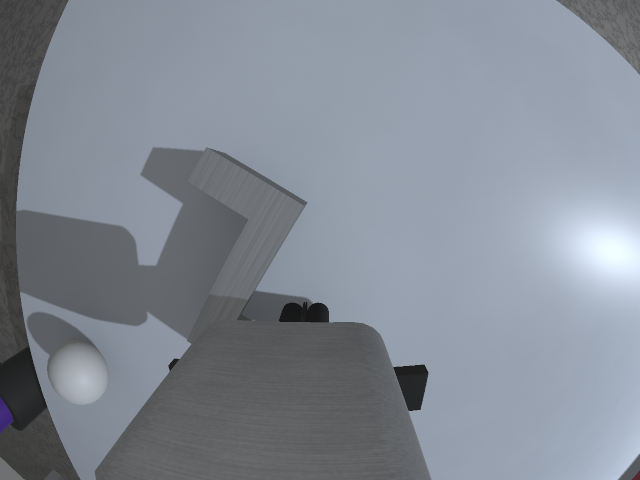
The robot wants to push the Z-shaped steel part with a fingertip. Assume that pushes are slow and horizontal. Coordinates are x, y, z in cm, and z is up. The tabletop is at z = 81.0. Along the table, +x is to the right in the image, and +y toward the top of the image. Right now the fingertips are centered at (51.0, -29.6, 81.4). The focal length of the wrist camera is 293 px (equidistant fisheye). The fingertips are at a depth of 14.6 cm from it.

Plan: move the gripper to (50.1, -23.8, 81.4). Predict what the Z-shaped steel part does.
It slides, and turns counterclockwise by about 15° (seen from above).
